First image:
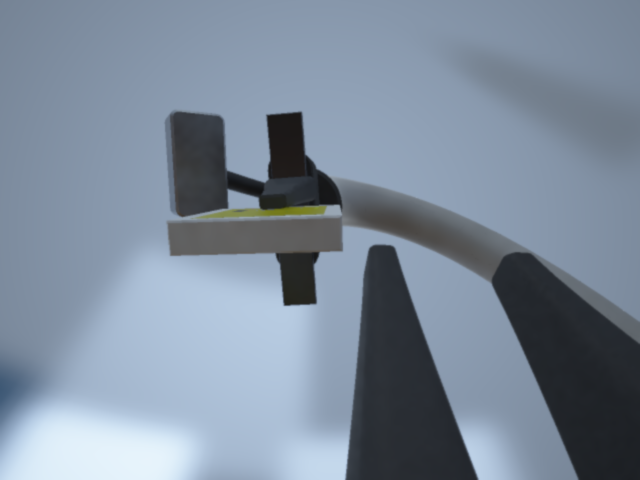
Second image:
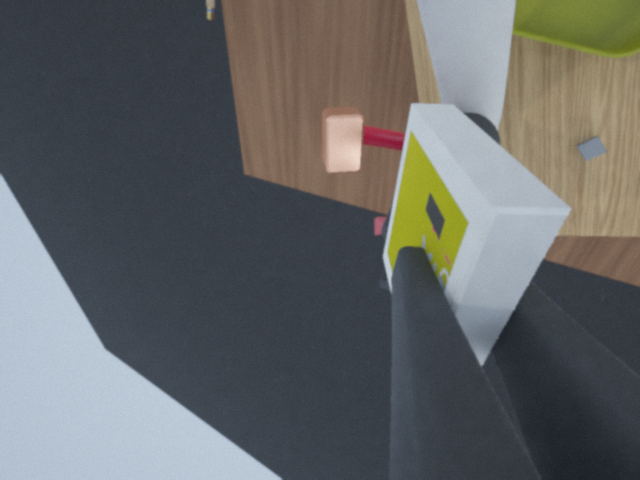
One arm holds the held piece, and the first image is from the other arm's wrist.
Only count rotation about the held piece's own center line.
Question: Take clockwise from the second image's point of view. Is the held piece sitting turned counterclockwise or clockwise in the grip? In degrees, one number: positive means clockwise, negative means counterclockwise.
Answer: -2
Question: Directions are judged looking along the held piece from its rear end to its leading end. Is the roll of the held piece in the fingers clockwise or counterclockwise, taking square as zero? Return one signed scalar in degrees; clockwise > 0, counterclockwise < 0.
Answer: -2
